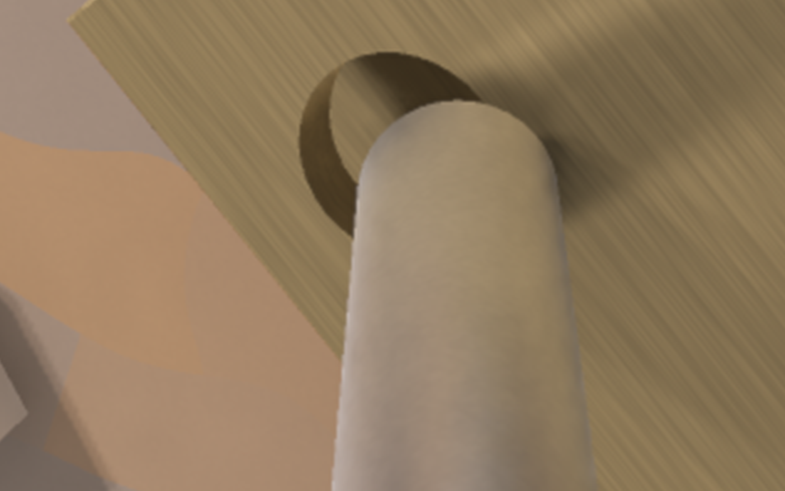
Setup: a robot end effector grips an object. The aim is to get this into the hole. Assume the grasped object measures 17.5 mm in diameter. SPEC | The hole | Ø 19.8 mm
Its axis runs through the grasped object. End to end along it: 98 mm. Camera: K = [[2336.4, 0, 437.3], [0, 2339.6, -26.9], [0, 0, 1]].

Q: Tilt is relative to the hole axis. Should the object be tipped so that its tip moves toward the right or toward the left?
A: Its tip should move toward the right.
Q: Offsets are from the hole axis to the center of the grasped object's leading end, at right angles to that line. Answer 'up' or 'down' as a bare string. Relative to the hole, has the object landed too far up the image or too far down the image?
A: down
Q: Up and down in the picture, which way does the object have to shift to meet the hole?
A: Up
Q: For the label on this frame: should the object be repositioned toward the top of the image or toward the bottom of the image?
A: Top
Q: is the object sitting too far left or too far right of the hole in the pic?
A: too far right
